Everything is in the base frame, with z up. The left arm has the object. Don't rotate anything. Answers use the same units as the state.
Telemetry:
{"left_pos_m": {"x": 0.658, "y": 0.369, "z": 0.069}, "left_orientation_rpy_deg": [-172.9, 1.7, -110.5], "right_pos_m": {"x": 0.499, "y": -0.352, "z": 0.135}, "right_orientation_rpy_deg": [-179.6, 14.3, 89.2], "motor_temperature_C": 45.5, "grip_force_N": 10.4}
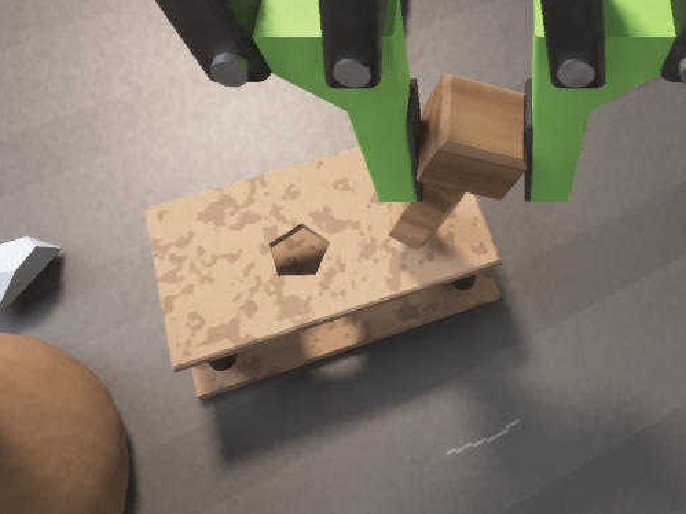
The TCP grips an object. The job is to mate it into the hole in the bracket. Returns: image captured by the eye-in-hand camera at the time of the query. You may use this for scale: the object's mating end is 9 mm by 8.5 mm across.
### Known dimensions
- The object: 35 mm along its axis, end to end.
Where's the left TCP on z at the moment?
0.069
